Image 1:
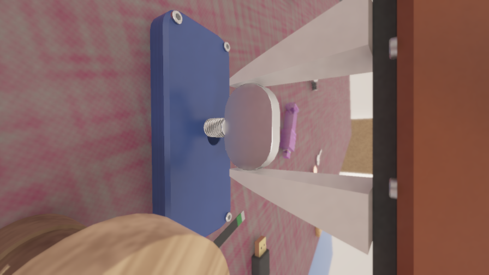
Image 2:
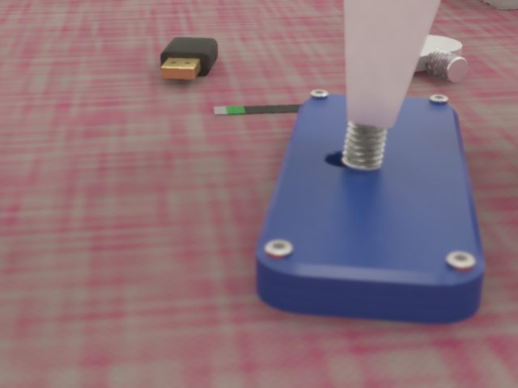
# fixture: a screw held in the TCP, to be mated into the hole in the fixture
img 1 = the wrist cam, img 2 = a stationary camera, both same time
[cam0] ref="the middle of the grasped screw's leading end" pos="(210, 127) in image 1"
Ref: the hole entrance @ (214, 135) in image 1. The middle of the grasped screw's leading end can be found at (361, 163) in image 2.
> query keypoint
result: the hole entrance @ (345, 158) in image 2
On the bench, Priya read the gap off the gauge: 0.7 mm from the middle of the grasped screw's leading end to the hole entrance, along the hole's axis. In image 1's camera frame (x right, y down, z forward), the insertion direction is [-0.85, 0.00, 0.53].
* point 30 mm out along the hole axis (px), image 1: (262, 135)
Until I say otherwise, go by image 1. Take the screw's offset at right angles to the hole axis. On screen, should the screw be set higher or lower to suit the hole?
lower
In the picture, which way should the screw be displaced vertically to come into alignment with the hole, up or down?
Down
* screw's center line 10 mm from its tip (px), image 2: (367, 126)
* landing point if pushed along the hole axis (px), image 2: (361, 166)
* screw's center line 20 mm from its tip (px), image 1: (238, 127)
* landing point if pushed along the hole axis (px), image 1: (209, 127)
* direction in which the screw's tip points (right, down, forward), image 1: [-0.78, -0.02, 0.62]
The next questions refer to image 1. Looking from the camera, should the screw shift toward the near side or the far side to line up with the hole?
Far side
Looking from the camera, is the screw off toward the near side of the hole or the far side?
Near side
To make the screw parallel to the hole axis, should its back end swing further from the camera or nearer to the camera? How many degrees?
6° further
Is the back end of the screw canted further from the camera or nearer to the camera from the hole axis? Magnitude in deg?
6° nearer
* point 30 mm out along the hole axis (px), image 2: (350, 44)
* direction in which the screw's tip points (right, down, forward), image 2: [-0.11, 0.91, 0.41]
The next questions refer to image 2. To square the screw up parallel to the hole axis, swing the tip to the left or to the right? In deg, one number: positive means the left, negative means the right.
-6
